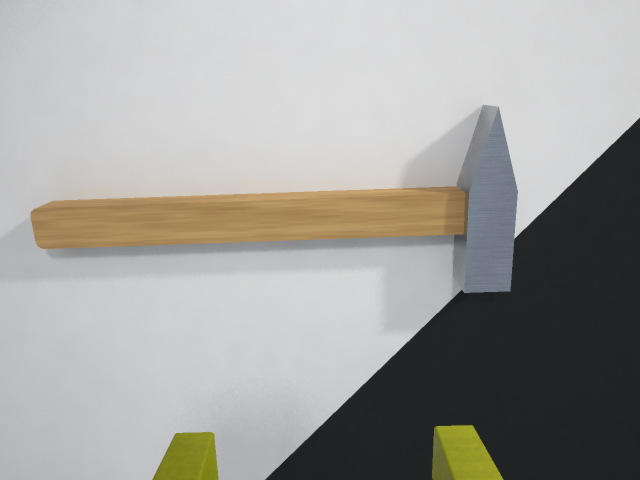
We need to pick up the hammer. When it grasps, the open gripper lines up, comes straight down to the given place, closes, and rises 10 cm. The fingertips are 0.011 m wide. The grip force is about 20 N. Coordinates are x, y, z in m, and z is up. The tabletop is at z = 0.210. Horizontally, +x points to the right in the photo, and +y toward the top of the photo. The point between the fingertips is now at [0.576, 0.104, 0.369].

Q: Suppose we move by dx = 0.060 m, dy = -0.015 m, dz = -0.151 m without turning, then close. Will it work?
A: No

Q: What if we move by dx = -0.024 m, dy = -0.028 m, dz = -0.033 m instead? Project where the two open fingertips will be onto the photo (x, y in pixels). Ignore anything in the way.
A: [149, 463] and [301, 459]

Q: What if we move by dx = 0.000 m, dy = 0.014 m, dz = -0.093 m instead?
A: [264, 236] and [376, 233]

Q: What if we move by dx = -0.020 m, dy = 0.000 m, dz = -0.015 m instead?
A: [128, 409] and [316, 404]

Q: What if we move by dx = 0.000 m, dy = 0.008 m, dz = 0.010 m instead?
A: [201, 458] and [450, 452]

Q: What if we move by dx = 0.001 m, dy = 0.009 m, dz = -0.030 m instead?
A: [243, 334] and [412, 330]

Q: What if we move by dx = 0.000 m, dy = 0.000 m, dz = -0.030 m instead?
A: [240, 369] and [404, 365]

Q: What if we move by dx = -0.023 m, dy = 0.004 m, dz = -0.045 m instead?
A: [159, 324] and [307, 320]
